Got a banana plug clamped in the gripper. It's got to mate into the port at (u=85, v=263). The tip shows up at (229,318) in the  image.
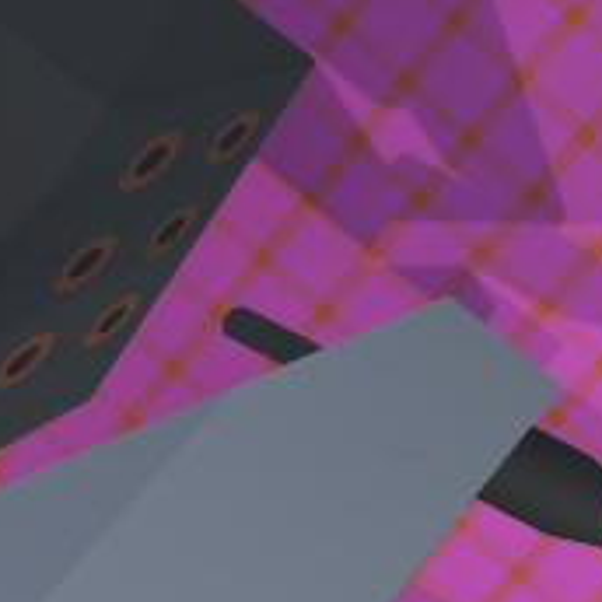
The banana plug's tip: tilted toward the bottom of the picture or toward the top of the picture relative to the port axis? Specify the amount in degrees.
9° down
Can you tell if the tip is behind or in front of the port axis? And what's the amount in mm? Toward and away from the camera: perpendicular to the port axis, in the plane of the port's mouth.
5.7 mm behind
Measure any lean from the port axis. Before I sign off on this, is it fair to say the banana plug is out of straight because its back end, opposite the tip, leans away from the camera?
No
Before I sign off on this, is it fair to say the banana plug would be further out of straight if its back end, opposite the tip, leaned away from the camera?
No
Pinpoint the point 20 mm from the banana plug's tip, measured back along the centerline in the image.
(379,396)
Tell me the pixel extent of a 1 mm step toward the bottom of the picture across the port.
9.8
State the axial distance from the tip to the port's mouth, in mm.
14.3
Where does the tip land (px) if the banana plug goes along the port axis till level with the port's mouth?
(131,243)
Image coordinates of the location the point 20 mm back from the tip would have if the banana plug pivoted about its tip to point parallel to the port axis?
(364,420)
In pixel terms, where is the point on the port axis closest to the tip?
(188,341)
